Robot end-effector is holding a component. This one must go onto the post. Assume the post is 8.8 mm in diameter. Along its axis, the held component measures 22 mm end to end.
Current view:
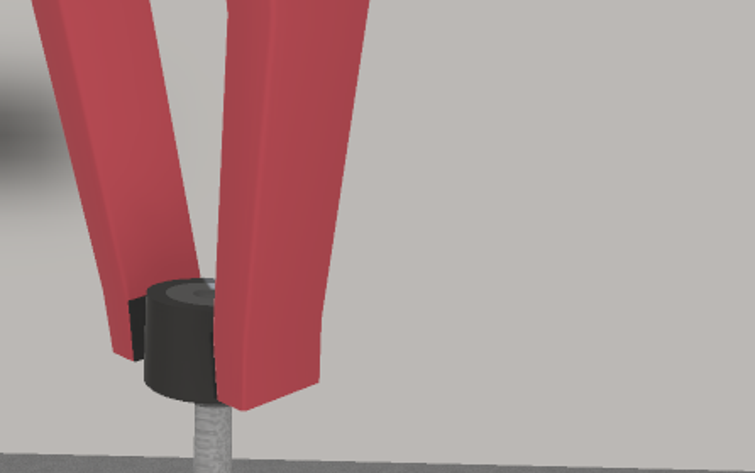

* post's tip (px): (213, 404)
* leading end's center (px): (208, 383)
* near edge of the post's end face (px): (213, 407)
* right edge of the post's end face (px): (232, 404)
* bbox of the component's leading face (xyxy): [143, 364, 273, 405]
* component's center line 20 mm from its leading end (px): (211, 301)
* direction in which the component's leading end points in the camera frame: [-0.03, 0.98, 0.19]
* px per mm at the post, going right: 4.3
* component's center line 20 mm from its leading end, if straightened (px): (209, 299)
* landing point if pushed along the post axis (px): (208, 402)
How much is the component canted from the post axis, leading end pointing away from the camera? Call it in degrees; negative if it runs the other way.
8
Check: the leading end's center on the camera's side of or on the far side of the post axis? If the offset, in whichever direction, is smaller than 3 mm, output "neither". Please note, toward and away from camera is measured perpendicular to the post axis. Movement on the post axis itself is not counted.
neither
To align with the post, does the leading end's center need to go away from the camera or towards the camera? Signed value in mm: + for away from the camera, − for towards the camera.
-1
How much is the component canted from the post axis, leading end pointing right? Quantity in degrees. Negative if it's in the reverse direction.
-2
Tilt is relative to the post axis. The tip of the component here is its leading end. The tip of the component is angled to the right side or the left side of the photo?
It is angled to the left side.
